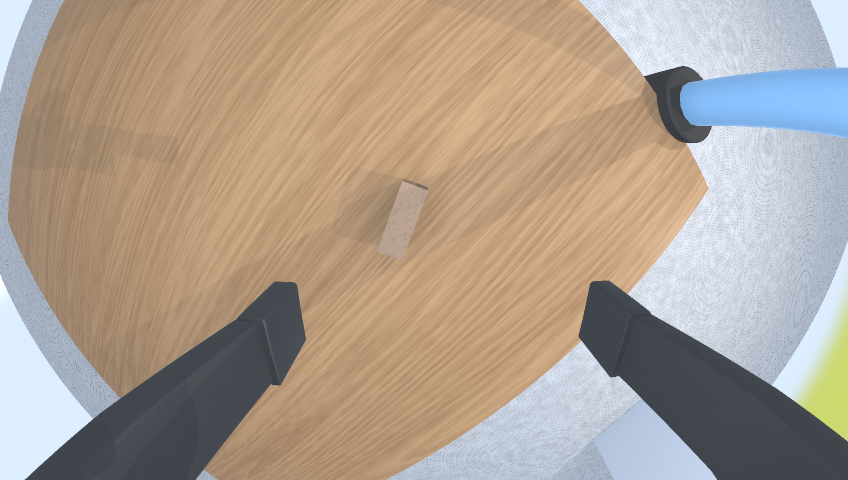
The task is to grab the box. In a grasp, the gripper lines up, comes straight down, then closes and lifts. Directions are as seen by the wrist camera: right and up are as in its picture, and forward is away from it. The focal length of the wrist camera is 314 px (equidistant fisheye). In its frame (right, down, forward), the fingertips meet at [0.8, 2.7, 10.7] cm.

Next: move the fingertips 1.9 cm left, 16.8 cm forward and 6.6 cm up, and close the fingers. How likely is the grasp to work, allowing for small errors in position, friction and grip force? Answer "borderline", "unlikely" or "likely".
likely
